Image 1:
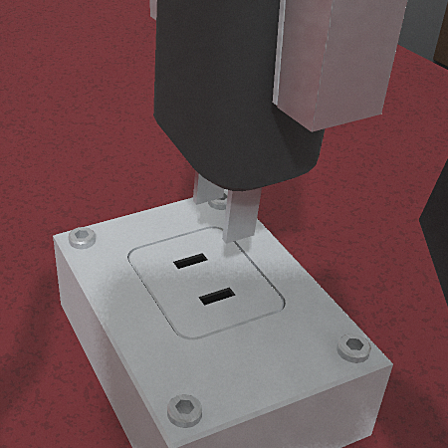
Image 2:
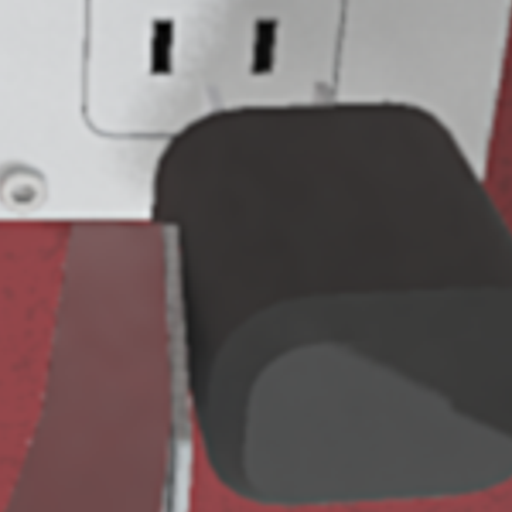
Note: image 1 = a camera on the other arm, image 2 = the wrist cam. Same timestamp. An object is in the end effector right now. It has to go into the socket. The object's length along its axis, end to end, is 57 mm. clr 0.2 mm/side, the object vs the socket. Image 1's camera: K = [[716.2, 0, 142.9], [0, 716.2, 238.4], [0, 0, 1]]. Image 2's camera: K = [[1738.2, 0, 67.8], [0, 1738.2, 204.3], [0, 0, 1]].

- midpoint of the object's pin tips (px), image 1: (222,218)
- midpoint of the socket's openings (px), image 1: (203,278)
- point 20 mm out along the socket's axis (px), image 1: (207,204)
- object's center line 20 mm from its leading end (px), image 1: (232,135)
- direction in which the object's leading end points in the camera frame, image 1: [-0.02, 0.74, 0.67]
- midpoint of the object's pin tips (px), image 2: (263,106)
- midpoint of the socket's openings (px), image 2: (213,47)
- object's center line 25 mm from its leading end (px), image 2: (312,223)
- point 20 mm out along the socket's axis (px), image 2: (232,126)
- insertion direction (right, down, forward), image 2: [-0.04, -0.53, 0.85]
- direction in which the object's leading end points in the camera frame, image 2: [-0.11, -0.53, 0.84]
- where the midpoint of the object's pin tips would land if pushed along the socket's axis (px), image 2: (242,35)
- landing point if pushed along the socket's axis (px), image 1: (217,285)

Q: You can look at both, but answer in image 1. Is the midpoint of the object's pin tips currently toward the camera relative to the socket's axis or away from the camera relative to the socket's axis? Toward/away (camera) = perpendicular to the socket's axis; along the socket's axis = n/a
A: toward

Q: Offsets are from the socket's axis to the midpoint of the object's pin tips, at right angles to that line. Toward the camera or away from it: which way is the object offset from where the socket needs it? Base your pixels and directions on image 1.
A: Toward

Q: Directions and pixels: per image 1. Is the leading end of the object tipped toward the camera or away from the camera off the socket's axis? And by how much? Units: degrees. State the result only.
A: 3° away

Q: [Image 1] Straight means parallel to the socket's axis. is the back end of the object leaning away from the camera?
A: no

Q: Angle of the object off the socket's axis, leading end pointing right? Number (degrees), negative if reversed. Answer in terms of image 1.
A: -2

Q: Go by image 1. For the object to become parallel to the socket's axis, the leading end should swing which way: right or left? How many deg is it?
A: 2° right

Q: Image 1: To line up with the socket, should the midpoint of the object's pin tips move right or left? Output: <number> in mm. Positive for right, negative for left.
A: -3.2

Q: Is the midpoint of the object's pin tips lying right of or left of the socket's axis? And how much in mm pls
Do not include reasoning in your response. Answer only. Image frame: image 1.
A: 3.2 mm right

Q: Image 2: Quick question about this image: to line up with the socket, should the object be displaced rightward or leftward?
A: It should be displaced leftward.

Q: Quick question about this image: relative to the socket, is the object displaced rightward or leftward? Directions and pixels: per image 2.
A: It's displaced rightward.
